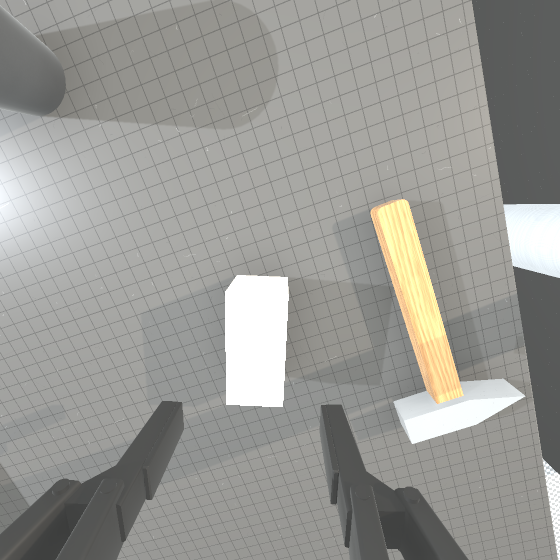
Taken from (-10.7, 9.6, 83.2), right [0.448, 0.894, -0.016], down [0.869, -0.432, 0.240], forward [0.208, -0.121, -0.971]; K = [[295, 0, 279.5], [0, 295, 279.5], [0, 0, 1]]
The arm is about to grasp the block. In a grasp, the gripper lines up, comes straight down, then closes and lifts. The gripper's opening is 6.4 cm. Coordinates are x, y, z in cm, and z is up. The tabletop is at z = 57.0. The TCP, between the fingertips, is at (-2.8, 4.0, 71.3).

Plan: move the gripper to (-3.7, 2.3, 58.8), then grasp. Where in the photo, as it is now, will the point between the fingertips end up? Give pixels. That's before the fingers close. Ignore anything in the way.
(245, 318)

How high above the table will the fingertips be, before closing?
1.8 cm

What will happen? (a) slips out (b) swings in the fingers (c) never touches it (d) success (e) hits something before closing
e

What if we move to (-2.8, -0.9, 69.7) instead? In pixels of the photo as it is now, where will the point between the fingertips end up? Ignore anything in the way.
(174, 430)

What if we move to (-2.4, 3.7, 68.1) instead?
(257, 386)

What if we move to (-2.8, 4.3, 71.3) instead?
(259, 415)

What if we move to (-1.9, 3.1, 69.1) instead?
(249, 407)

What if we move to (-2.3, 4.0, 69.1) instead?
(260, 396)

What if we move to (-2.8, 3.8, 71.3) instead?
(248, 417)

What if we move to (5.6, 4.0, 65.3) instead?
(315, 449)
